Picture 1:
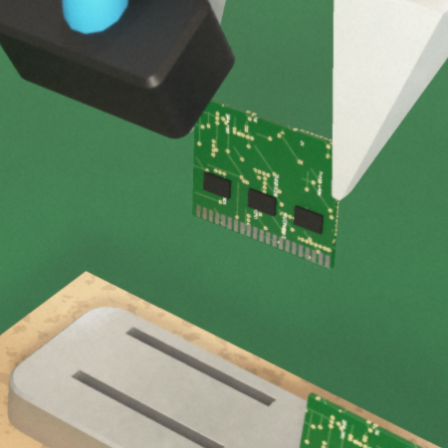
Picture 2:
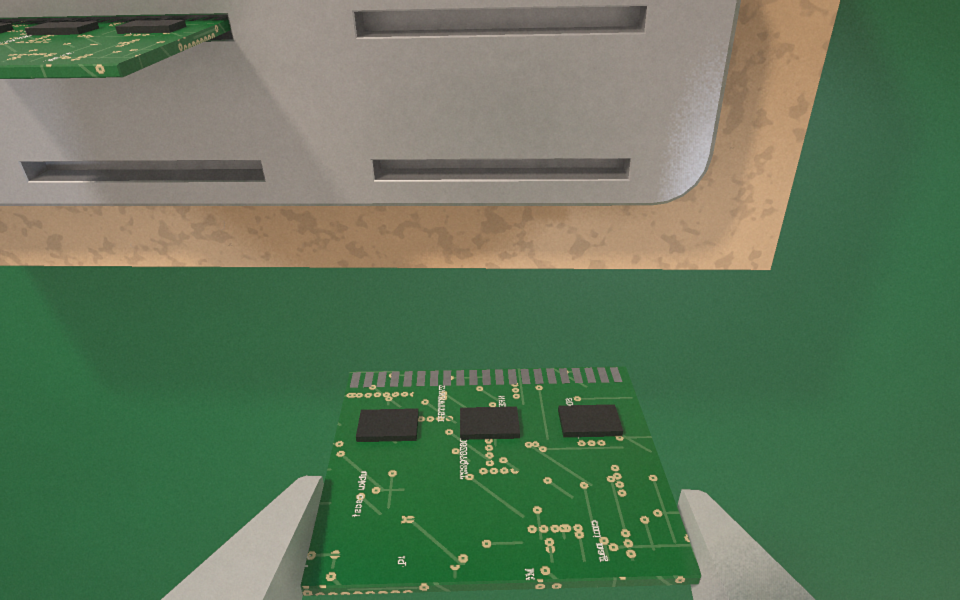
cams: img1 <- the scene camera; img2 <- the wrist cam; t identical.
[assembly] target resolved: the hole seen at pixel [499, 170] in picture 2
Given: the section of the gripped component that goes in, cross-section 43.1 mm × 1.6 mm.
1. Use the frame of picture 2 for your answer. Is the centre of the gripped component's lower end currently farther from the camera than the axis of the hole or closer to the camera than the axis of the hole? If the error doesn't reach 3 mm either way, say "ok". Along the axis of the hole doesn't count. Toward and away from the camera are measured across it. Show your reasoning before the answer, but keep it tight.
Picture 2: leading end at (488, 372), hole at (499, 170)
Picture 1: leading end at (261, 240), hole at (199, 365)
Let g be the gap along the axis, d the offset away from picture 2's camera, and s the offset to the right in picture 2
s ≈ 0.7 mm
In picture 2 it looks 31.1 mm out along the axis: 0.36 g + 0.93 d - 0.01 s = 31.1
In picture 1 it looks 34.2 mm out along the axis: 0.78 g + 0.52 d + 0.35 s = 34.2
Solving: g = 28.6 mm, d = 22.4 mm
Answer: farther
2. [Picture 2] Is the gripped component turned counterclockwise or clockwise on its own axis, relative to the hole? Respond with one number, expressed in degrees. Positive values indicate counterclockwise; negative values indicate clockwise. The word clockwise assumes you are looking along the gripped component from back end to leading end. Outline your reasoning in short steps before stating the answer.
Across its leading end, its midline runs from (352, 374) to (623, 369)
Matched to the hole, that would run from (352, 377) to (623, 366)
So it's rolled about 1° clockwise
Answer: -1
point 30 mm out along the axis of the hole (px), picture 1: (210, 273)
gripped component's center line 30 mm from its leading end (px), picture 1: (266, 141)
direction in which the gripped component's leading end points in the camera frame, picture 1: [0.04, 0.84, 0.54]
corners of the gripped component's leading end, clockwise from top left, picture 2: (351, 370), (623, 365), (622, 373), (352, 378)
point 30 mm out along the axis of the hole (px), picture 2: (493, 250)
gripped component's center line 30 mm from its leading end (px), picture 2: (499, 535)
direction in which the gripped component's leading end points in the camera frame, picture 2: [-0.03, -0.54, 0.84]
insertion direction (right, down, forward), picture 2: [0.06, -0.54, 0.84]
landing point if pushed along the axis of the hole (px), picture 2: (495, 278)
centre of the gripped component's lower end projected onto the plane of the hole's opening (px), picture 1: (249, 327)
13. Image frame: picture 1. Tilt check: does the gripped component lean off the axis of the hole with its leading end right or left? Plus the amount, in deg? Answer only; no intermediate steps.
right, 4 degrees
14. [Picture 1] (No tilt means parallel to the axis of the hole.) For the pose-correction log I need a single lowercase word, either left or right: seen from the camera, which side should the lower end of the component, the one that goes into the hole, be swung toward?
left
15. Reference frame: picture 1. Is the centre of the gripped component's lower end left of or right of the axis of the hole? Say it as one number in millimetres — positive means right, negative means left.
+11.7
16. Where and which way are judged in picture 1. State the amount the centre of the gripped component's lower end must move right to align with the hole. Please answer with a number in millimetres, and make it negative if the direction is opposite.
-11.7
